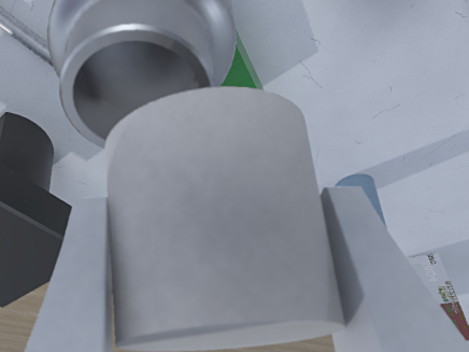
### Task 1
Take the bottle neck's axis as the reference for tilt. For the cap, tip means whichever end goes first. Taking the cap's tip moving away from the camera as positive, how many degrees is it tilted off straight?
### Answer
-22°

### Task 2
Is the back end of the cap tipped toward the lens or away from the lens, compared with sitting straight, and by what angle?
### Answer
Away from the lens, 22°

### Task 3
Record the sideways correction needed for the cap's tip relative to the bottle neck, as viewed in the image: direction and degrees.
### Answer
Right, 6°

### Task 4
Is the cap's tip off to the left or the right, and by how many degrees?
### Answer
The left, 6°

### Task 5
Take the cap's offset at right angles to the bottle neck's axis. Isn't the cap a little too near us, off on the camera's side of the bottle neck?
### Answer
No

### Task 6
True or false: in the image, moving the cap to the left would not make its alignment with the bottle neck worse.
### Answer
True

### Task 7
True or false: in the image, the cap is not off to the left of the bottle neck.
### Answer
True

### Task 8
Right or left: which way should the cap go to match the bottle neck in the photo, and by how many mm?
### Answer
Left, 10.8 mm
